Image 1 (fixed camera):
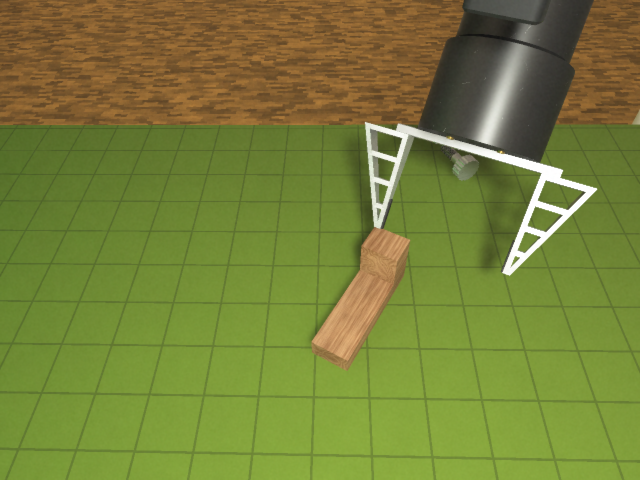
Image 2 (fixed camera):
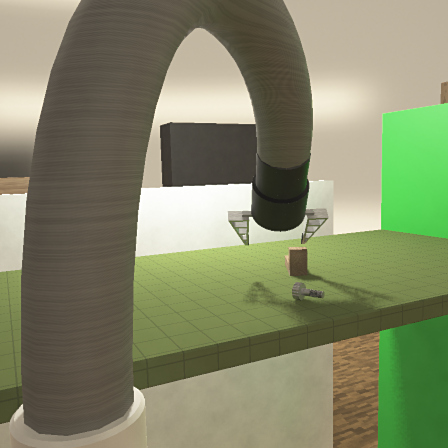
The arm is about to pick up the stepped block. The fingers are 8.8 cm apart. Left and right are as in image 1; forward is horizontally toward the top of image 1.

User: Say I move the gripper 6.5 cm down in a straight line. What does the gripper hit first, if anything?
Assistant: The stepped block
